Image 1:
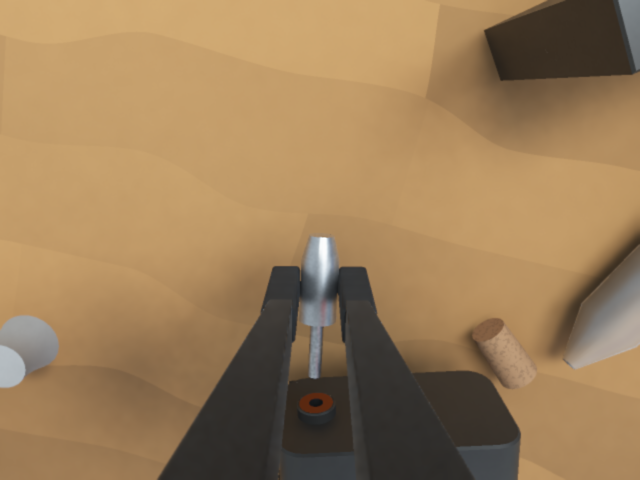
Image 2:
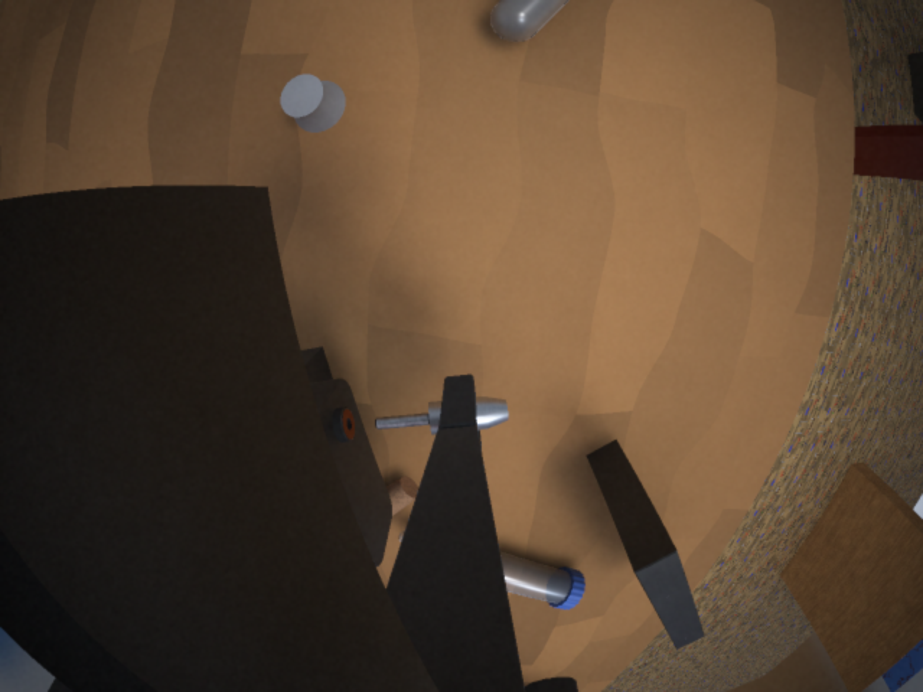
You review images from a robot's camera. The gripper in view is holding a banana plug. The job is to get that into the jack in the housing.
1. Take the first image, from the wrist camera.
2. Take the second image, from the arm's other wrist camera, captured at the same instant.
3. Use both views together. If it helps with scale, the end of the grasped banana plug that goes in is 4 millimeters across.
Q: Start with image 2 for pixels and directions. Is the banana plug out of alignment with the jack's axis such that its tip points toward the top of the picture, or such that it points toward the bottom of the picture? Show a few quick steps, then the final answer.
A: Tip at (375, 423)
30 mm back along its center line: (466, 414)
If it were straight, that would be at (466, 410)
The difference has a component of 4.3 px toward the bottom of the picture
At about 3.11 px/mm, that's 4.3 / 3.11 = 1.4 mm
Its back end leans asin(1.4 / 30) = 3° that way, so its tip points toward the top of the picture
Answer: Up

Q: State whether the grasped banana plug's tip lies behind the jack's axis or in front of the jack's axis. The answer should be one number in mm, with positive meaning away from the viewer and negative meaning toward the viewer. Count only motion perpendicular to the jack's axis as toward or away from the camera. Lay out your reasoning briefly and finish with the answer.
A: Image 2: tip at (375, 423), jack at (349, 424)
Image 1: tip at (314, 377), jack at (316, 402)
Let g be the gap along the axis, d the offset away from image 2's camera, and s the offset downward in image 2
s ≈ 1.0 mm
In image 2 it looks 8.8 mm out along the axis: 0.92 g + 0.39 d = 8.8
In image 1 it looks 0.0 mm across the axis (right is positive): 0.53 d + 0.85 s = 0.0
Solving: g = 10.2 mm, d = -1.6 mm
Answer: -1.6

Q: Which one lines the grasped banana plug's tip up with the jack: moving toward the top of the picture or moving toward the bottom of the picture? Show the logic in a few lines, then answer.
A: Tip at (375, 423), jack at (349, 424)
Gap along the axis ≈ 10.2 mm
Pushed straight in, it lands at (347, 427)
Its miss has a component of 3.0 px toward the bottom of the picture
Scale that way ≈ 2.96 px/mm
Offset = 3.0 / 2.96 = 1.0 mm
Answer: Up

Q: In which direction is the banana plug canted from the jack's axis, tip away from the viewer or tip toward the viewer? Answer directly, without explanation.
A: Toward

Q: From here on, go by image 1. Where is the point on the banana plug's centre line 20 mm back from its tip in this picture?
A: (317, 313)

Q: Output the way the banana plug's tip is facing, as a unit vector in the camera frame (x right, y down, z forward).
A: [-0.05, 0.98, 0.19]

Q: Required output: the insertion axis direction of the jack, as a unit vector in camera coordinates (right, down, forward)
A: [0.06, 0.96, 0.29]

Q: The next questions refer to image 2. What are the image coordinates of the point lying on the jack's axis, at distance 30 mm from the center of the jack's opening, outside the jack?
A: (434, 412)

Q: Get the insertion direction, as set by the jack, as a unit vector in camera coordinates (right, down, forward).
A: [-0.98, 0.17, 0.08]

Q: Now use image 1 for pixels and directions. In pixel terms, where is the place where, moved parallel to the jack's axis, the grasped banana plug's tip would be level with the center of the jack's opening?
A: (316, 406)
